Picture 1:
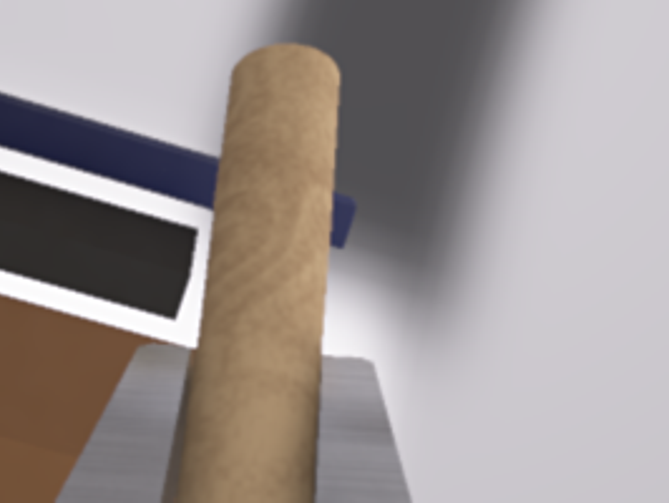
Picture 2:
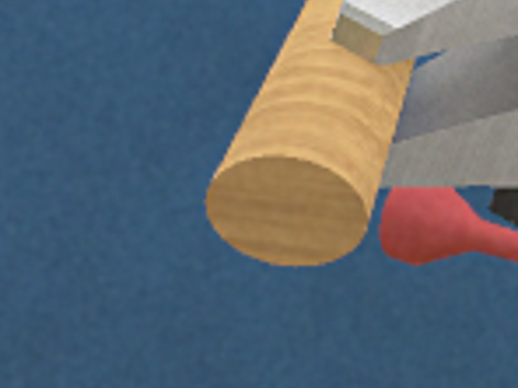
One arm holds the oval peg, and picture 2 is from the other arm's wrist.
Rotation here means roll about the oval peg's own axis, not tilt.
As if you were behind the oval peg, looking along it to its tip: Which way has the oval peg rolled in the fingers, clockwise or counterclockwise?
clockwise
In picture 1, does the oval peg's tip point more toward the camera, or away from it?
away
